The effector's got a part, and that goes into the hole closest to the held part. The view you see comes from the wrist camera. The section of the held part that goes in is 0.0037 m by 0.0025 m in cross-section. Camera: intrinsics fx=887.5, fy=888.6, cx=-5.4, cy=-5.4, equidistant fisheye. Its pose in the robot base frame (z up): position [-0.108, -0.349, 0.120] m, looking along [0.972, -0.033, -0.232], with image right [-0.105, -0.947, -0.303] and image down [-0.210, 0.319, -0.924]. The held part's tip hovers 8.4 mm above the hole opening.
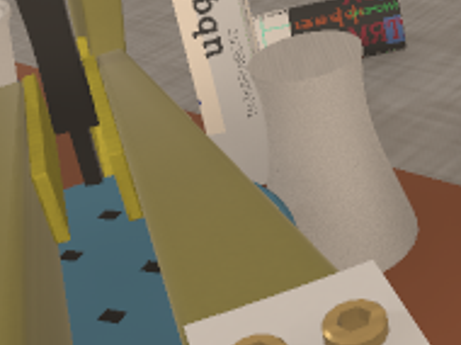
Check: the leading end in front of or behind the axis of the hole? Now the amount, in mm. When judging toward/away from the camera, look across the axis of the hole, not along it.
0.3 mm in front
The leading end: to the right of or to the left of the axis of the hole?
Left
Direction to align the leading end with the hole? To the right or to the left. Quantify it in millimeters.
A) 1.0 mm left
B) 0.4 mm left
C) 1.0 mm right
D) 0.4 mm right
C
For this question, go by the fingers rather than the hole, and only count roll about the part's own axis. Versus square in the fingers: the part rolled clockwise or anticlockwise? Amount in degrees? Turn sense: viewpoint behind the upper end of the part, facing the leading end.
Can't tell exactly from this view: somewhere between 45 degrees clockwise and 16 degrees anticlockwise. A closer look or another angle would help.
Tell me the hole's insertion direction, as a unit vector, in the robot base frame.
[0.00, 0.00, -1.00]
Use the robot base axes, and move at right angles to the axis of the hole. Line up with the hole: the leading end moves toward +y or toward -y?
-y
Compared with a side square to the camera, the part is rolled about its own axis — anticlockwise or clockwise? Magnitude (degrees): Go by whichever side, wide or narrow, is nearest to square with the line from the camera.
Unclear from this view: somewhere between 56 degrees clockwise and 5 degrees anticlockwise. I'd look again from closer, or from another side.
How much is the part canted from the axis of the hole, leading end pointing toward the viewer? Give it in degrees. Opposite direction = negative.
-1
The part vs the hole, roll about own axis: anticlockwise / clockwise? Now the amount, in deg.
Hard to tell from this view: probably between 11 degrees anticlockwise and 72 degrees anticlockwise. I'd look again from closer, or from another side.
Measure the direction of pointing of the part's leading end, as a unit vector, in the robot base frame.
[0.02, 0.01, -1.00]
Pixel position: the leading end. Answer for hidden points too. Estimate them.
x=94, y=181
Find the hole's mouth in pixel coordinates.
x=110, y=215
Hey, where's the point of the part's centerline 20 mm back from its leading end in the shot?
x=68, y=92
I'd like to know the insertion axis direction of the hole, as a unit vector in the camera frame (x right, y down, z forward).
[0.30, 0.92, 0.23]
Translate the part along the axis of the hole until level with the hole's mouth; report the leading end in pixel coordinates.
x=105, y=217
